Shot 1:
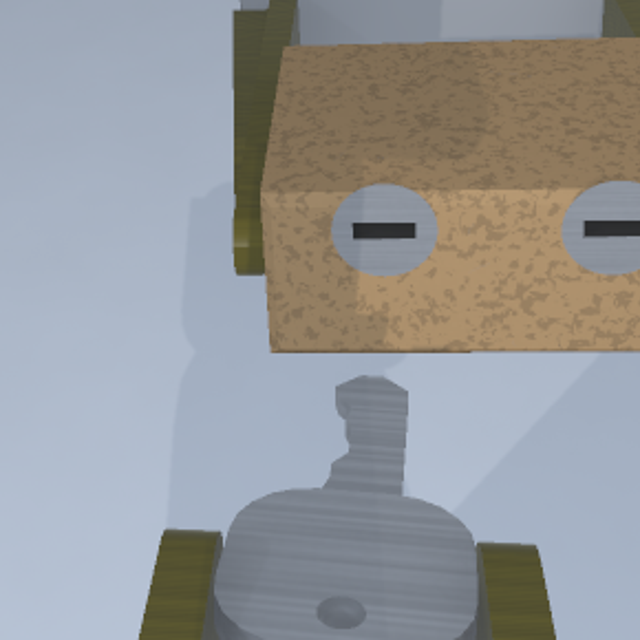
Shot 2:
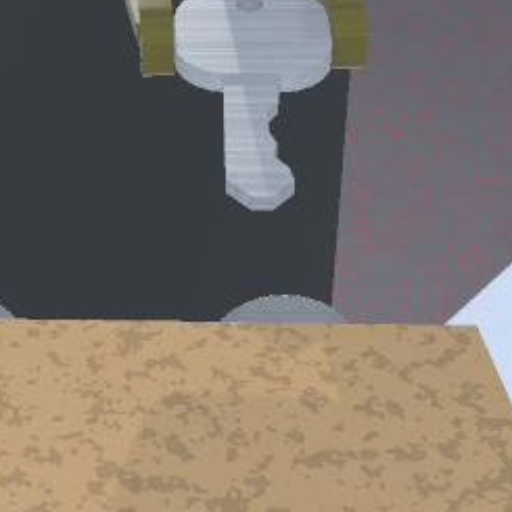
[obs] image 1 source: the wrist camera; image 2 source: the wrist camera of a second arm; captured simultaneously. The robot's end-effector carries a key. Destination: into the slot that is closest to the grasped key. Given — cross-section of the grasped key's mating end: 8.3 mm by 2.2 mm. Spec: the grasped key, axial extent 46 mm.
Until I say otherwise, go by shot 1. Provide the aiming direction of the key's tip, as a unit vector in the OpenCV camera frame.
[0.15, -0.26, 0.95]

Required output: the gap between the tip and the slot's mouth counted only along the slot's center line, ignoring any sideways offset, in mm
30.2 mm

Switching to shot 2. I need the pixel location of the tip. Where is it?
[262, 203]

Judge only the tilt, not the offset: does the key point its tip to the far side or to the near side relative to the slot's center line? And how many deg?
Far side, 8°

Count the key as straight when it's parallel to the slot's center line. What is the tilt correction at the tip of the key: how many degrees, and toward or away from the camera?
8° toward the camera

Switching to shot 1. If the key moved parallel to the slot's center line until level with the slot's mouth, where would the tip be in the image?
[370, 248]

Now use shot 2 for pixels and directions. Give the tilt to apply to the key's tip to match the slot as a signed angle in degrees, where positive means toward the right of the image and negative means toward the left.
+6°

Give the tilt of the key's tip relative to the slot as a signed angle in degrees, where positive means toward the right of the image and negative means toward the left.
-6°

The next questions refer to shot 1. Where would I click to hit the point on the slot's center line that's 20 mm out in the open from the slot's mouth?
[387, 314]

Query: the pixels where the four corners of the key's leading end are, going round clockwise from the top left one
[361, 375], [383, 376], [383, 394], [361, 393]

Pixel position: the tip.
[372, 384]

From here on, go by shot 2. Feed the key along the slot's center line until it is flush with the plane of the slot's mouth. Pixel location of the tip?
[301, 381]

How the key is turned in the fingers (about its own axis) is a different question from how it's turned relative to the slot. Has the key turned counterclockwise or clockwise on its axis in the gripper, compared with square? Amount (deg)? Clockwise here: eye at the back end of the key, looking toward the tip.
0°

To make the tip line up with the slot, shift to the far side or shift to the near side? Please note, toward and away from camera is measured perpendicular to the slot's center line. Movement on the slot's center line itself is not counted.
Near side

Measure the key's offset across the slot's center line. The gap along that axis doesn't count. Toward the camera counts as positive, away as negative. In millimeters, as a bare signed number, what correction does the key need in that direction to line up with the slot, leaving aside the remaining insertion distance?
3.0

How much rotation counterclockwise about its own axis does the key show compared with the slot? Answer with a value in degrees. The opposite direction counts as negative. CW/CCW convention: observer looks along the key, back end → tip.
-2

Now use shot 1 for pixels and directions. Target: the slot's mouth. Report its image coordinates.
[384, 230]

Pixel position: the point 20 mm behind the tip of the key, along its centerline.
[359, 482]

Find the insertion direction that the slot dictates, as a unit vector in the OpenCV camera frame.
[0.08, -0.41, 0.91]

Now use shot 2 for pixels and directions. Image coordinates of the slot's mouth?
[281, 358]

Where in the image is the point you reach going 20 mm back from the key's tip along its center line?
[255, 100]

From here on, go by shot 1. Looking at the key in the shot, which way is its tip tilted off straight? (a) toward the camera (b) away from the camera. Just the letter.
b

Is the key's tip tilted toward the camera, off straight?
No.
